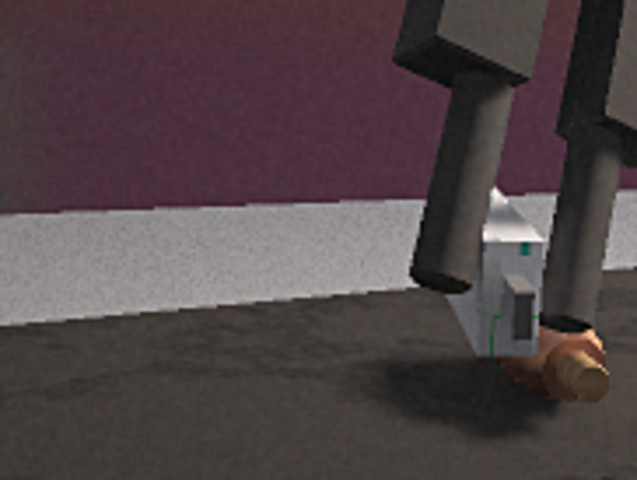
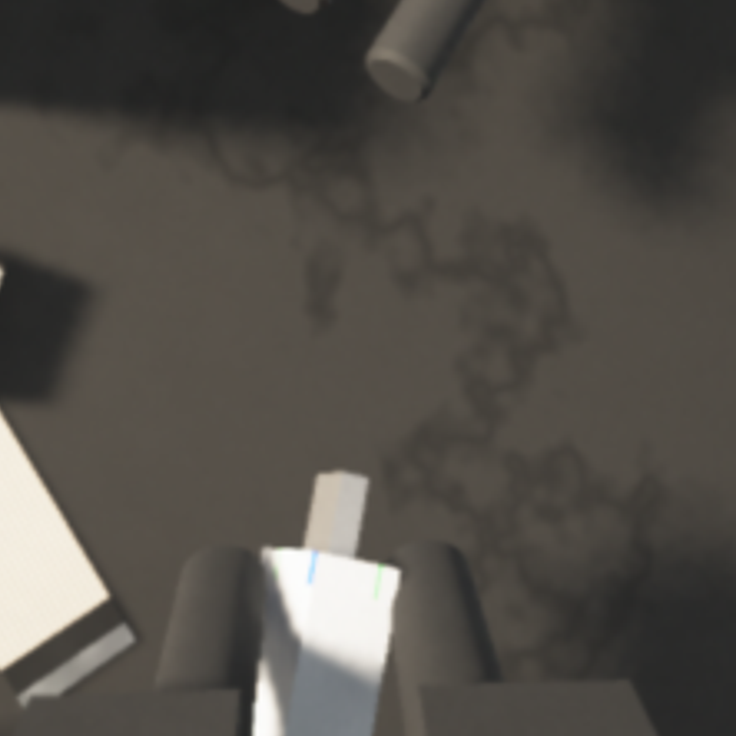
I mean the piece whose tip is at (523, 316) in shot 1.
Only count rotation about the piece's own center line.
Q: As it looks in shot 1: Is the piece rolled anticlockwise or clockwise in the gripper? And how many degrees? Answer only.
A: 21.5 degrees anticlockwise
